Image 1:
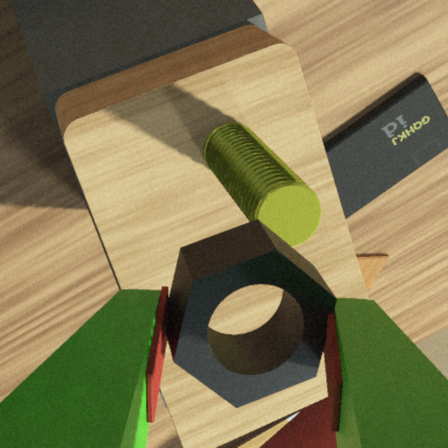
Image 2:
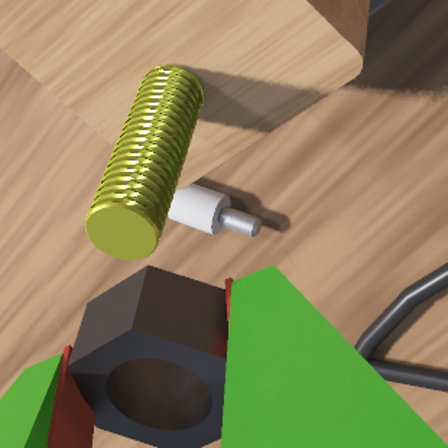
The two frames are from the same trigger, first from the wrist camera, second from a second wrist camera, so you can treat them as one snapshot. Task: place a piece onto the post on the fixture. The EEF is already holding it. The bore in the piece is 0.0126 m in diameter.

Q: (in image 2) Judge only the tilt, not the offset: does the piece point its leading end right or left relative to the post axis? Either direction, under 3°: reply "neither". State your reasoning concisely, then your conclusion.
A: Leading end at [172, 328]
10 mm back along its center line: [159, 393]
If it were straight, that would be at [155, 394]
The difference has a component of 3.5 px right
At about 8.68 px/mm, that's 3.5 / 8.68 = 0.4 mm
Its tail end leans asin(0.4 / 10) = 2° that way, so its leading end points left
Answer: neither
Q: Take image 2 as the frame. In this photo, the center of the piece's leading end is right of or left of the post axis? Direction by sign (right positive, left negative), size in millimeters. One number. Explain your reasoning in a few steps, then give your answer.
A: Leading end at [172, 328], post at [120, 234]
Gap along the axis ≈ 22.1 mm
Pushed straight on, it lands at [205, 208]
Its miss has a component of 72.5 px right
Scale that way ≈ 6.86 px/mm
Offset = 72.5 / 6.86 = 10.6 mm
Answer: 10.6
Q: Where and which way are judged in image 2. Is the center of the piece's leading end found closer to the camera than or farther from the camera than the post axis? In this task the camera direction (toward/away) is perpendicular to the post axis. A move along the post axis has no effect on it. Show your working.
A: Image 2: leading end at [172, 328], post at [120, 234]
Image 1: leading end at [238, 292], post at [289, 216]
Let g be the gap along the axis, d the offset away from image 2's camera, and s the offset to the right in image 2
s ≈ 10.6 mm
In image 2 it looks 8.6 mm out along the axis: 0.73 g + 0.68 d - 0.03 s = 8.6
In image 1 it looks -12.1 mm across the axis (right is positive): 0.99 d - 0.16 s = -12.1
Solving: g = 22.0 mm, d = -10.5 mm
Answer: Closer
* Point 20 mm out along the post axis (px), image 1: [334, 268]
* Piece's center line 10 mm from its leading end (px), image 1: [255, 329]
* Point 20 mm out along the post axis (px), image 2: [83, 338]
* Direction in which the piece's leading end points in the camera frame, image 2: [0.20, -0.55, 0.81]
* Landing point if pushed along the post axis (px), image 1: [201, 230]
